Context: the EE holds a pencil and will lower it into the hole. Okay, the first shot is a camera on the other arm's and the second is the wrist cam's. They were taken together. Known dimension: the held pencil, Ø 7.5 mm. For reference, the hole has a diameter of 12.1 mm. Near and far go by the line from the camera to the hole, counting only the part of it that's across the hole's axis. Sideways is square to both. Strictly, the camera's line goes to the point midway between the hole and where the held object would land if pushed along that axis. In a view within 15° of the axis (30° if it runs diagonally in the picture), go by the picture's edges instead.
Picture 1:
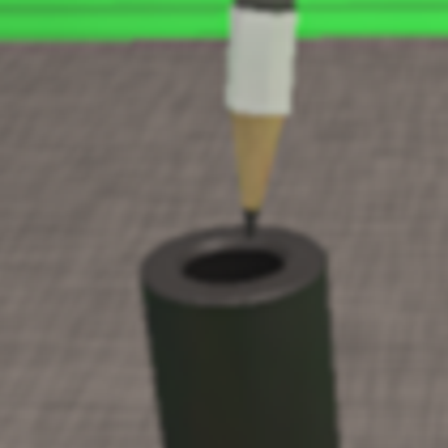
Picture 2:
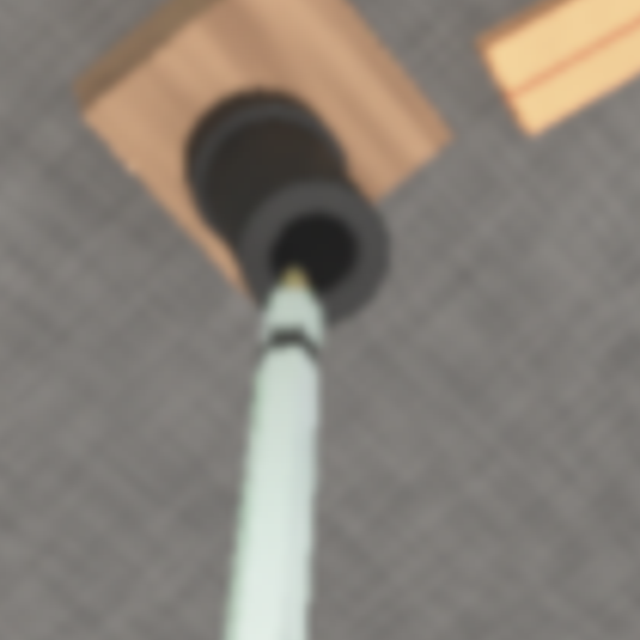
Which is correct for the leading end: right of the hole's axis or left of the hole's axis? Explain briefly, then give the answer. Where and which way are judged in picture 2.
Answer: Leading end at [294, 267], hole at [315, 256]
Gap along the axis ≈ 1.5 mm
Pushed straight in, it lands at [292, 263]
Its miss has a component of 23.5 px left
Scale that way ≈ 6.98 px/mm
Offset = 23.5 / 6.98 = 3.4 mm
Answer: Left
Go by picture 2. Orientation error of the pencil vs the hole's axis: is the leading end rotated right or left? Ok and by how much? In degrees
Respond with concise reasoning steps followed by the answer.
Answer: Leading end at [294, 267]
50 mm back along its center line: [282, 438]
If it were straight, that would be at [378, 422]
The difference has a component of 91.4 px left
At about 8.77 px/mm, that's 91.4 / 8.77 = 10.4 mm
Its back end leans asin(10.4 / 50) = 12° that way, so its leading end points right
Answer: Right, 12 degrees
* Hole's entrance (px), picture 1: [233, 260]
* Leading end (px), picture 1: [249, 238]
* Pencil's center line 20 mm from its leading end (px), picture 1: [260, 68]
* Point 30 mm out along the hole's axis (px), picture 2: [364, 339]
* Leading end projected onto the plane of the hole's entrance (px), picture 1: [250, 249]
